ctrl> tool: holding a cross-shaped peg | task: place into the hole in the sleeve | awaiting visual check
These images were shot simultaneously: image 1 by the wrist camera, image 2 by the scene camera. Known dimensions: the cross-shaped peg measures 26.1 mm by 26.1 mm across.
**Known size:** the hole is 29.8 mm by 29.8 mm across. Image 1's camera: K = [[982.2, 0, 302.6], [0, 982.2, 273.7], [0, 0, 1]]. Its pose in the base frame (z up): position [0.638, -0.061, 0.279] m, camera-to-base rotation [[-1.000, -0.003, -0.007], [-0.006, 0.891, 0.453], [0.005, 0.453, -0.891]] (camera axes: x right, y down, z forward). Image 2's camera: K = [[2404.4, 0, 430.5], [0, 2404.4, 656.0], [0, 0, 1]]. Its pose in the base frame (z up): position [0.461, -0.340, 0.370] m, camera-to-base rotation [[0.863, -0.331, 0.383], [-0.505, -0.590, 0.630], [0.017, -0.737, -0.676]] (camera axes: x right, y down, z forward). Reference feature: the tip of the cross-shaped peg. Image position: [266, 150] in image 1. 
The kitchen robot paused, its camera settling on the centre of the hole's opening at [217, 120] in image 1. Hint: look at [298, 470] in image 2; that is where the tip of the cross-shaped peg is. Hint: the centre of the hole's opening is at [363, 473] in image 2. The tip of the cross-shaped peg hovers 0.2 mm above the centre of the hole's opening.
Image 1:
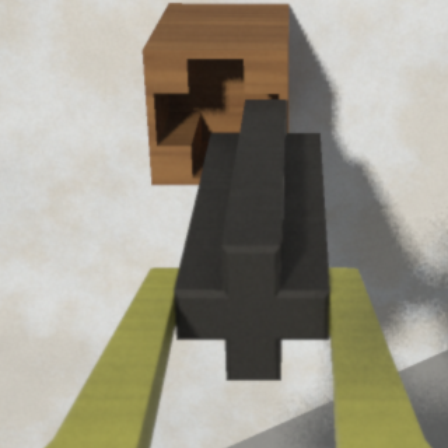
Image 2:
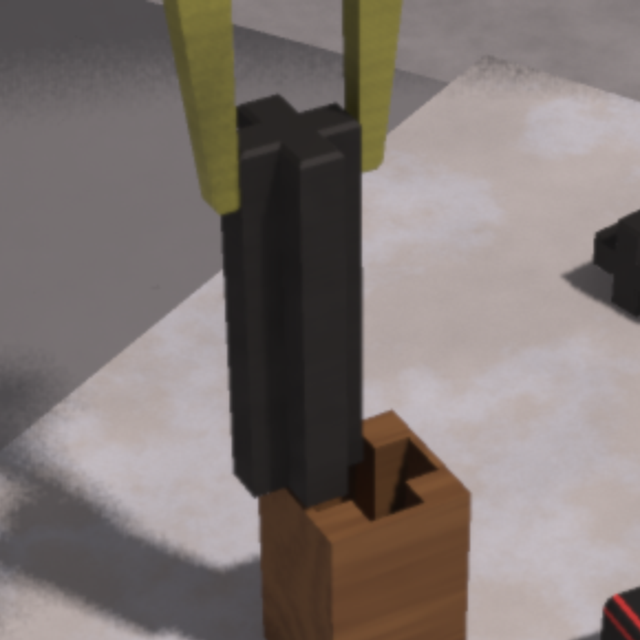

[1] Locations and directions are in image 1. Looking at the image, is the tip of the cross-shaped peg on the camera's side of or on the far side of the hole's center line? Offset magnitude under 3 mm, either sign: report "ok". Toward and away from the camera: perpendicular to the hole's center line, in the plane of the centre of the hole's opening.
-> far side
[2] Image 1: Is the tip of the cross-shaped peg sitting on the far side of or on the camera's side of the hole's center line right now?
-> far side
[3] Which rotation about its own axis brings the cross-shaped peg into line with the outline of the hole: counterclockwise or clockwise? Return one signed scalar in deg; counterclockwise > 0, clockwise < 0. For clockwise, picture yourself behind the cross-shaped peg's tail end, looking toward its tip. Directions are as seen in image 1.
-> 0
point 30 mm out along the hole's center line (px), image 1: [207, 164]
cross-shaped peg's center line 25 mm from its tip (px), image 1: [262, 189]
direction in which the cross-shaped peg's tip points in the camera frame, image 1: [0.00, -0.45, 0.89]
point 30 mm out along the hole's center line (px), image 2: [362, 358]
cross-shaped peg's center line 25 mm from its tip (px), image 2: [295, 375]
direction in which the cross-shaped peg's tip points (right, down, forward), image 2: [-0.02, 0.74, 0.68]
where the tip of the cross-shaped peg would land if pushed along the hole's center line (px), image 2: [298, 471]
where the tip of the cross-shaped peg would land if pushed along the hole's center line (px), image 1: [266, 150]
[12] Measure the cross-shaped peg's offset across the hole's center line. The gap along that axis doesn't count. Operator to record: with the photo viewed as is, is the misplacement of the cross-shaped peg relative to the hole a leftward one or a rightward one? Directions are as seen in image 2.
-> Leftward
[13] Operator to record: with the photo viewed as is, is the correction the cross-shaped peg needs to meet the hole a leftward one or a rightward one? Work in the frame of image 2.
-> Rightward
